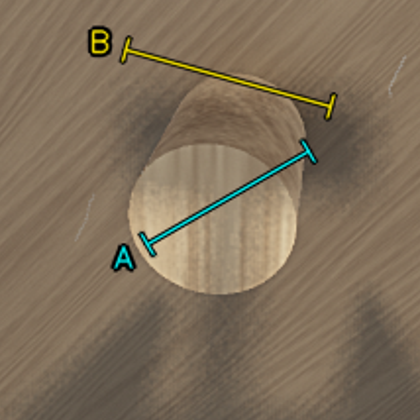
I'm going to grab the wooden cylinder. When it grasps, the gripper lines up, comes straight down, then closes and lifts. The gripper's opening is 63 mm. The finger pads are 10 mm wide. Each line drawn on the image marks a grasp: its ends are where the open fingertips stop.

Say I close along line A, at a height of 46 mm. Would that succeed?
Yes
